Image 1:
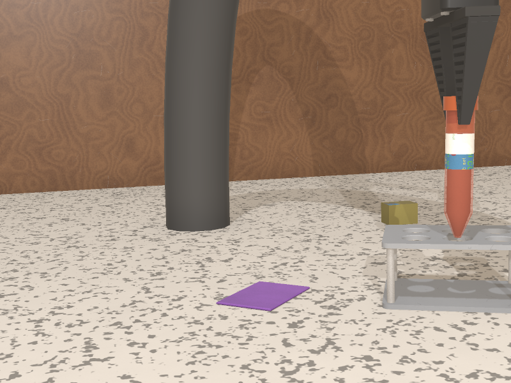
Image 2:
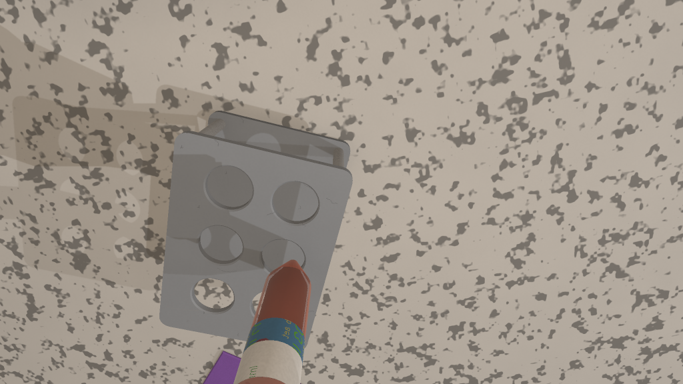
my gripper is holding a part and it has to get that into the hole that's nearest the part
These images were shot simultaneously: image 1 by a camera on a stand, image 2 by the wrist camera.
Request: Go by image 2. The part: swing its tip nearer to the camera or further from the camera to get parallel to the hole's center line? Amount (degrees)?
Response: nearer, 1°
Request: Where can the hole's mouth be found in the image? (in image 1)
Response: (457, 238)
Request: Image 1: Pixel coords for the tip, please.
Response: (457, 237)
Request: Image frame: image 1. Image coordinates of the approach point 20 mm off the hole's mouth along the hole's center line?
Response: (457, 207)
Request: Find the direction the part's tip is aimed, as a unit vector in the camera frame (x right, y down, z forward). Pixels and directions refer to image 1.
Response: [0.01, 0.99, 0.13]
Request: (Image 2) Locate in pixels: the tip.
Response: (292, 264)
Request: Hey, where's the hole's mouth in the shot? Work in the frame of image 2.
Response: (282, 259)
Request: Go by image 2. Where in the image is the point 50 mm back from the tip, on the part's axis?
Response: (273, 354)
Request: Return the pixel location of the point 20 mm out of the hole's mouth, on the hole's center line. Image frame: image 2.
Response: (275, 288)
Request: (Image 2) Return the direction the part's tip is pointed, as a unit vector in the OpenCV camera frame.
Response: [0.00, -0.37, 0.93]
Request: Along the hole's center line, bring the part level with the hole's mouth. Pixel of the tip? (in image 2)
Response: (293, 261)
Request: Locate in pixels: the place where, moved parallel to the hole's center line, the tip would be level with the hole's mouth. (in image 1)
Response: (457, 239)
